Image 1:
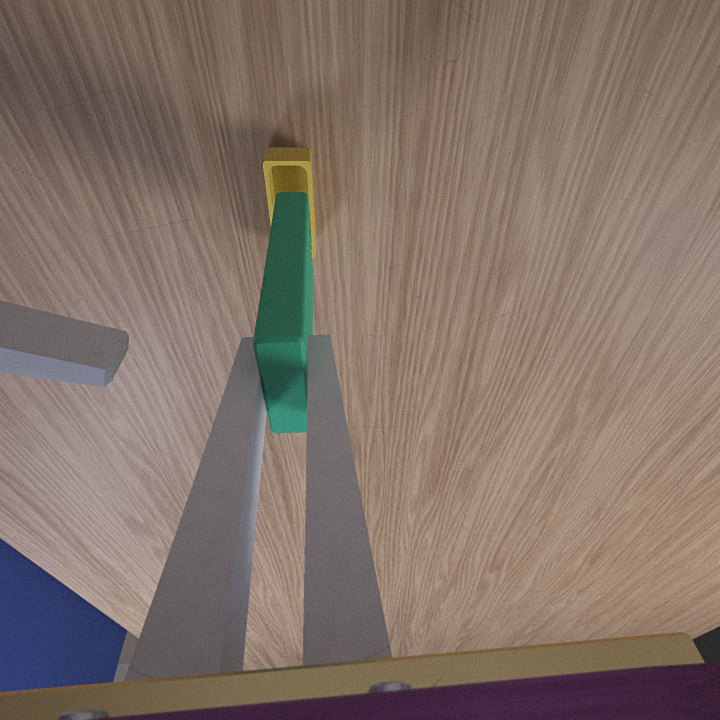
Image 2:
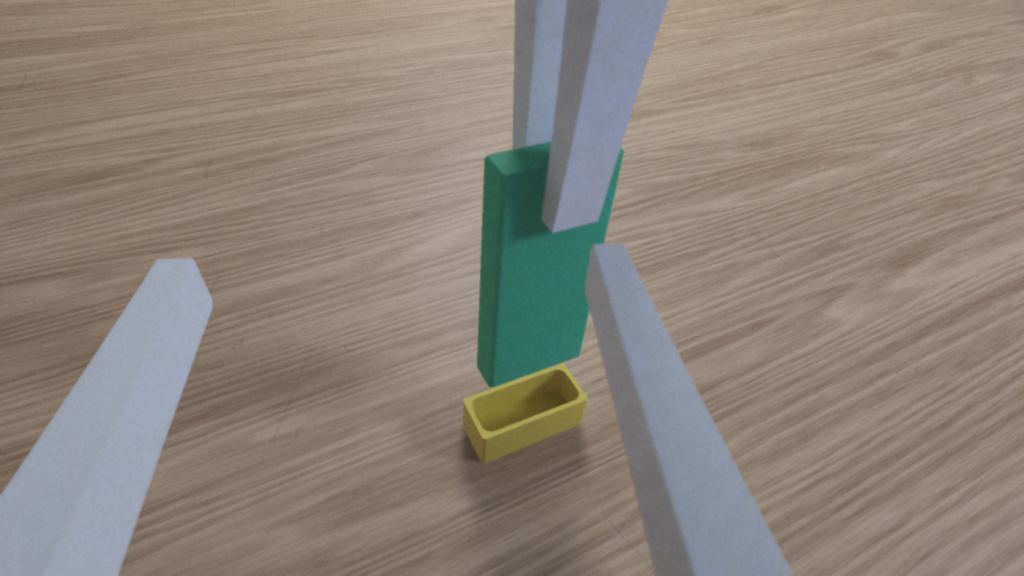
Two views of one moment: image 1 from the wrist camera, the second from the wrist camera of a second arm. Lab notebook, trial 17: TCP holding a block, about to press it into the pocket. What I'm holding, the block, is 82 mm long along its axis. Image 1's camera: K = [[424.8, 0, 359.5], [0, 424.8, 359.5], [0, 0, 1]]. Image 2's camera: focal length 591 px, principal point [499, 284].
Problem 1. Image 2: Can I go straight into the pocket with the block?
No. Move the block 2.3 mm toward the viewer. Then slide it straight in.
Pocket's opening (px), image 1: [291, 213]
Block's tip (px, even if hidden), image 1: [295, 236]
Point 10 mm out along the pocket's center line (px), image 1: [290, 224]
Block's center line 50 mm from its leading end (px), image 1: [290, 314]
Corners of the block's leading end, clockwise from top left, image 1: [278, 193], [305, 193], [310, 273], [287, 273]
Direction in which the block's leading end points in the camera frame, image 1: [-0.08, -0.69, 0.72]
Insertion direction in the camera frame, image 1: [-0.08, -0.69, 0.72]
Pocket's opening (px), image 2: [525, 399]
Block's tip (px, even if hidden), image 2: [528, 361]
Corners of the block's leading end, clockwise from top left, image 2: [478, 366], [563, 337], [578, 356], [490, 387]
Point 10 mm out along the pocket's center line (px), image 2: [528, 382]
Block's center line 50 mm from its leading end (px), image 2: [543, 250]
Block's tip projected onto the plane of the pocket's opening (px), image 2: [524, 393]
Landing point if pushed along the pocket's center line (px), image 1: [297, 215]
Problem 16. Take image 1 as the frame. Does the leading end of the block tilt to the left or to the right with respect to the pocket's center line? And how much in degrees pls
0°
